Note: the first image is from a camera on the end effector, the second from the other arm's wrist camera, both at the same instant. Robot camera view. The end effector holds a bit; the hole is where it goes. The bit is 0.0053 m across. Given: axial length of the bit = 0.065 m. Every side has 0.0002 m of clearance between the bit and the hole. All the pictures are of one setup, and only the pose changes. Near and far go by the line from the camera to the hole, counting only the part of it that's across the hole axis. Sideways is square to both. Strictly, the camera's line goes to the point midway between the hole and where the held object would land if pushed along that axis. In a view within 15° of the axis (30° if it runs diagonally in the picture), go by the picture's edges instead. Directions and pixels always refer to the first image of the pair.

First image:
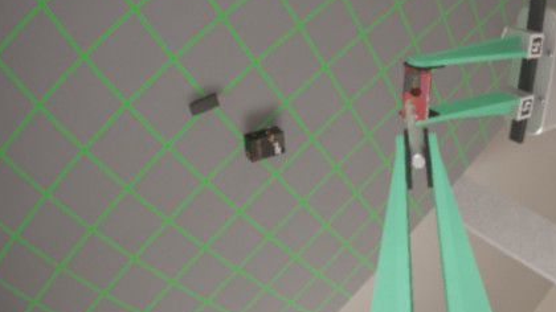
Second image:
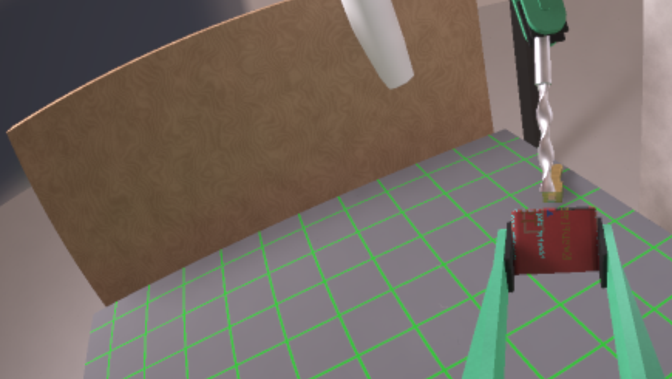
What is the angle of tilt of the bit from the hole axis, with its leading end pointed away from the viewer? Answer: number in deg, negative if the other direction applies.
0.0

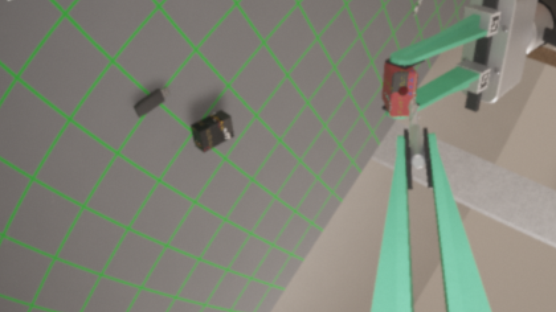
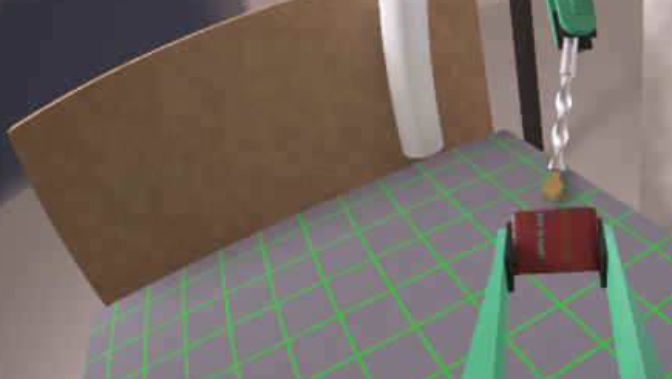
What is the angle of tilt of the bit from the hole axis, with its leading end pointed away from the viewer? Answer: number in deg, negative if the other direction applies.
15.3

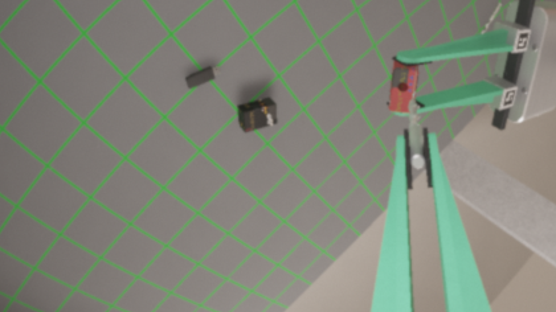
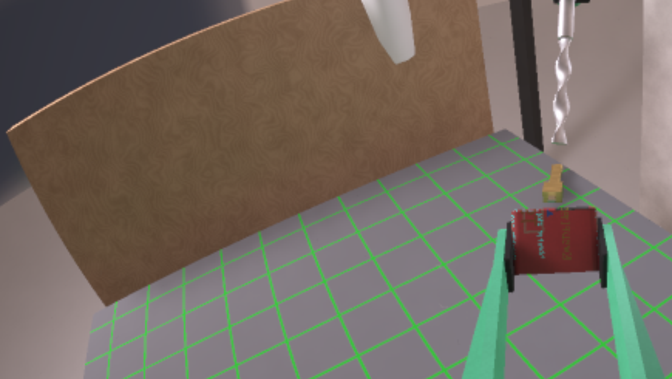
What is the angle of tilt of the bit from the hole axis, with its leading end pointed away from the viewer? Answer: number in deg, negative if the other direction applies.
5.8

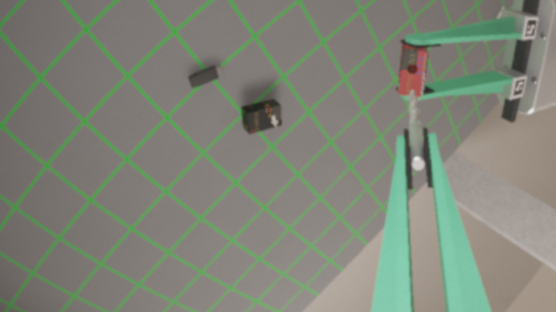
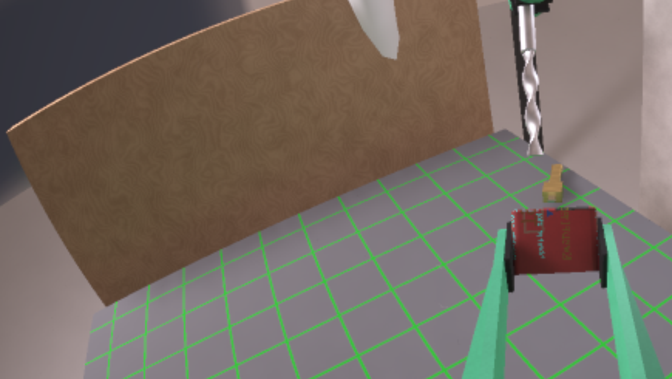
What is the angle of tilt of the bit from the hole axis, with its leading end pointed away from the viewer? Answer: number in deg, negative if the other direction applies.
-1.6

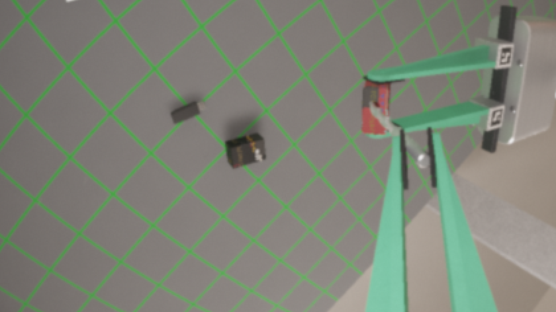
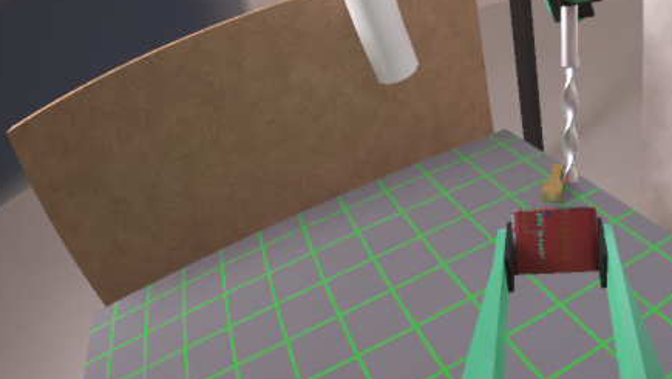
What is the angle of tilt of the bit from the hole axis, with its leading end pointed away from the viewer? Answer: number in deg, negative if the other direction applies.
4.9

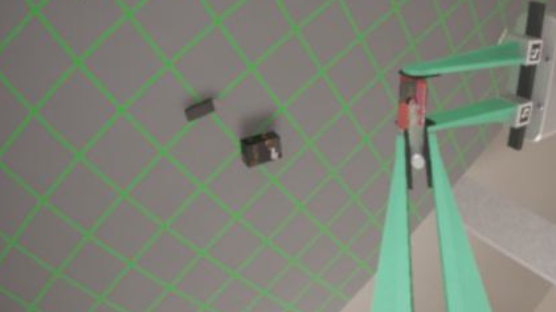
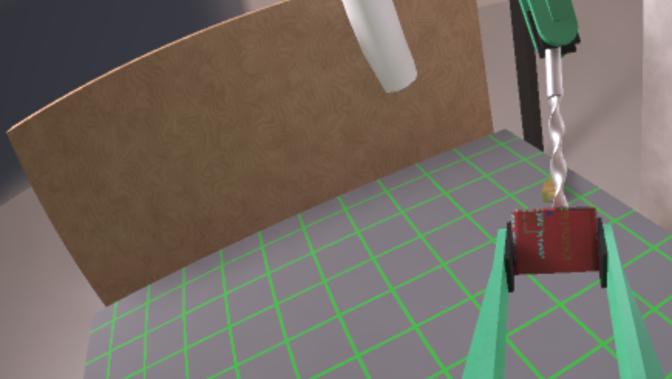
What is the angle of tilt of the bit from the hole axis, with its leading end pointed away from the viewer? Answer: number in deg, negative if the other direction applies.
0.0
